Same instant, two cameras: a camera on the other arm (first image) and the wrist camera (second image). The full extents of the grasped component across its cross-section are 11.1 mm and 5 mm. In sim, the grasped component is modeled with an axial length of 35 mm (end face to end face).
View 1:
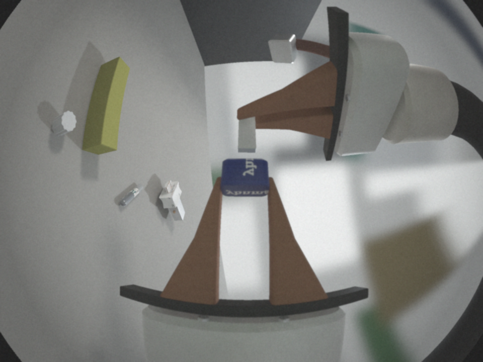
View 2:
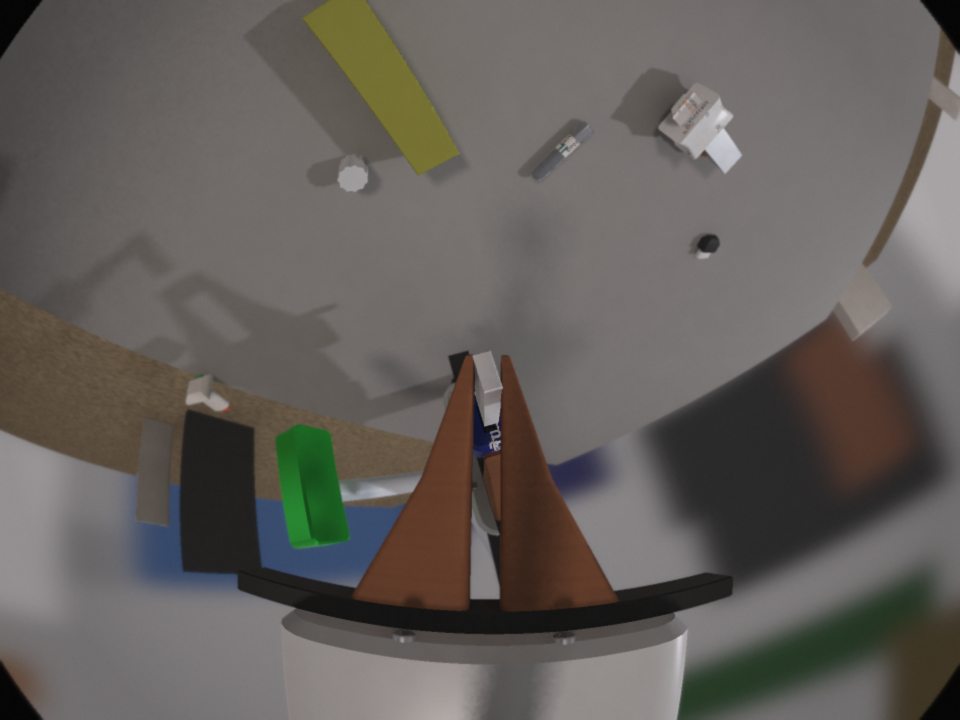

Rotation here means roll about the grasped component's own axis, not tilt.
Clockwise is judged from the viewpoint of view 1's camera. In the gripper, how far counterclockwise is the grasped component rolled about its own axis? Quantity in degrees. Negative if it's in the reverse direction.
-17
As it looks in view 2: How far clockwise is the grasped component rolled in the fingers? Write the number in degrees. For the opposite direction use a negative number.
-17
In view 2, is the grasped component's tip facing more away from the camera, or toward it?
away
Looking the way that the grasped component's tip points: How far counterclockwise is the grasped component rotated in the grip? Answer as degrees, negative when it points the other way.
17
